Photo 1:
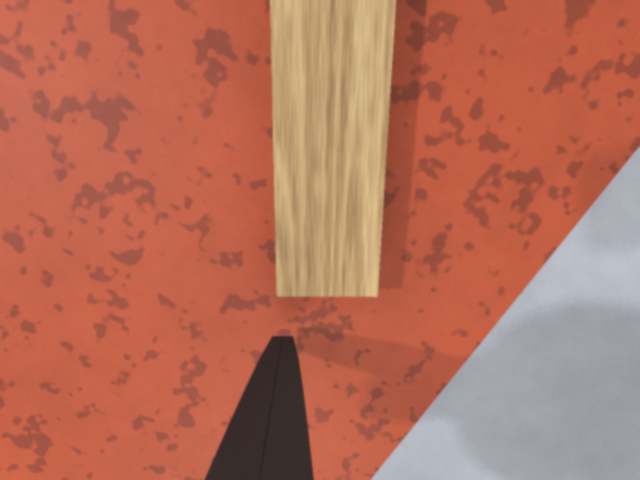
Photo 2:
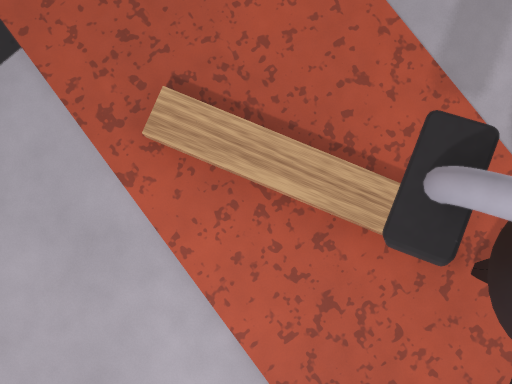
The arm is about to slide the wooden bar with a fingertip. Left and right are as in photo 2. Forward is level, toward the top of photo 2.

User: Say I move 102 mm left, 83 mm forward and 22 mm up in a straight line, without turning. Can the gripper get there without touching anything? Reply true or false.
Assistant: false
